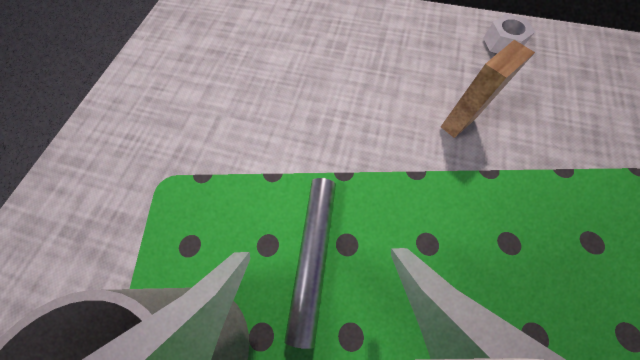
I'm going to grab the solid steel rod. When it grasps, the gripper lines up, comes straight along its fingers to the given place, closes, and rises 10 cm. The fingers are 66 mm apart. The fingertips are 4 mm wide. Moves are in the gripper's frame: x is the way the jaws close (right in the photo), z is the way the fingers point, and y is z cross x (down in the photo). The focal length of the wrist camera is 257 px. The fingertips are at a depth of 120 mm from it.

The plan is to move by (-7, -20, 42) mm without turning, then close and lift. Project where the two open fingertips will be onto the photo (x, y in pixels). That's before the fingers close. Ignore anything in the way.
(254, 191) and (362, 188)

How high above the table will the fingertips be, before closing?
41 mm

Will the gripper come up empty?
Yes
